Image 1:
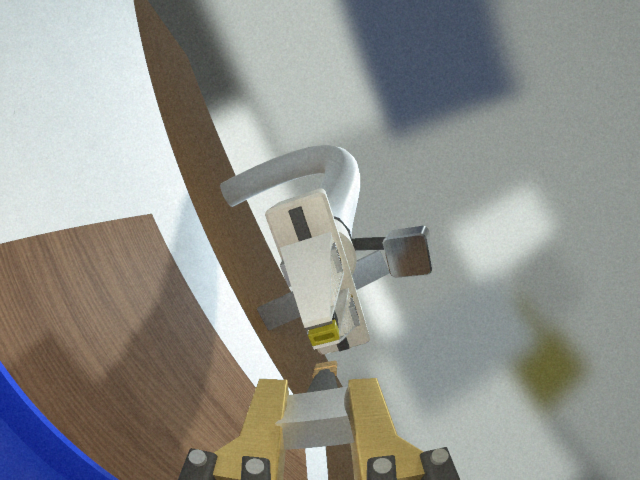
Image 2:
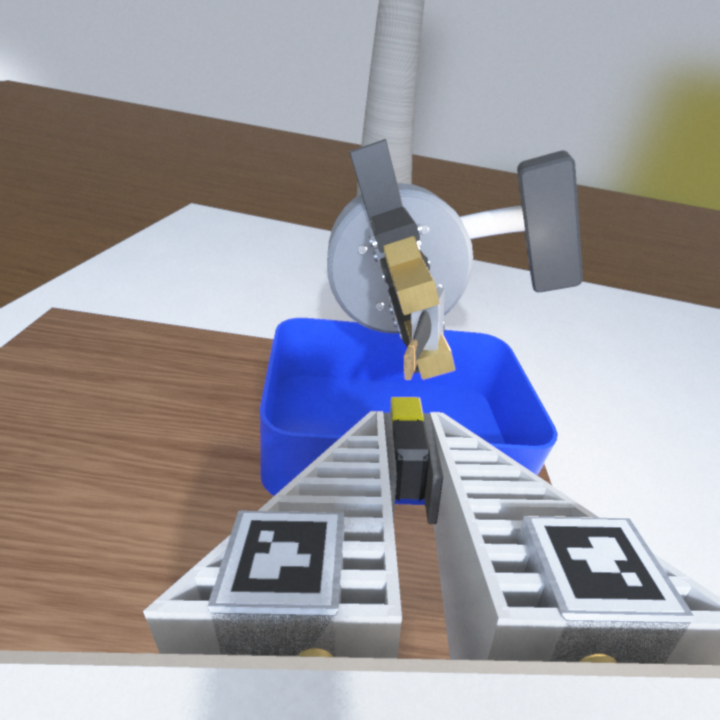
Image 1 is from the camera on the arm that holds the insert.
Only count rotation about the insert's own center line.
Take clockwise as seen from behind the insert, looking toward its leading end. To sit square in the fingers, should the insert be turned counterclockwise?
no

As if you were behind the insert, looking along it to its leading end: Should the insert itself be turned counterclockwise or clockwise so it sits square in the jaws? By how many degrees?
12.6° clockwise
